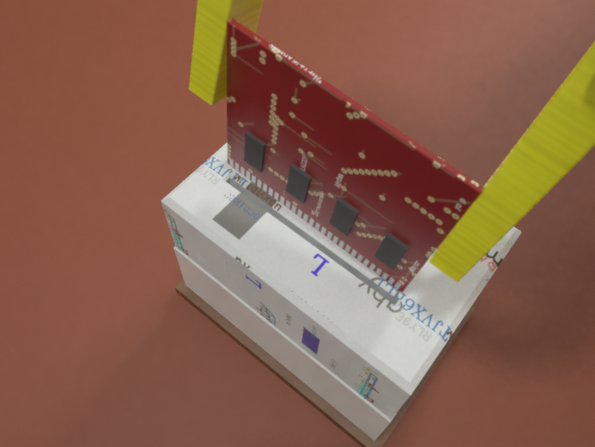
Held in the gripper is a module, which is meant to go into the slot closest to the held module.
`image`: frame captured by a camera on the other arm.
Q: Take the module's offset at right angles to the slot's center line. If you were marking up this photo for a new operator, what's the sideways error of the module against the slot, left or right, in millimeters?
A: Right, 1.0 mm
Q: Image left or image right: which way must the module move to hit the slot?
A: Image left
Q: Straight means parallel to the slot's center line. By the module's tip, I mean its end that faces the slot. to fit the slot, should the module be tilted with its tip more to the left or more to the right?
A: right
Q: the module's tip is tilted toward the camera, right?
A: no
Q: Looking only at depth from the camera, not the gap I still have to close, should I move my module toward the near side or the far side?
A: Toward the near side.
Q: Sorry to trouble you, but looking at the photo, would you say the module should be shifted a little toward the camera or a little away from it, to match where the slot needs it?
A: toward
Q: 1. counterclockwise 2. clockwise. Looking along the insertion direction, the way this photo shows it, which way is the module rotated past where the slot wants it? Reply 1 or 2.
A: 1
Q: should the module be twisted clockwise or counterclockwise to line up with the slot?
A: clockwise
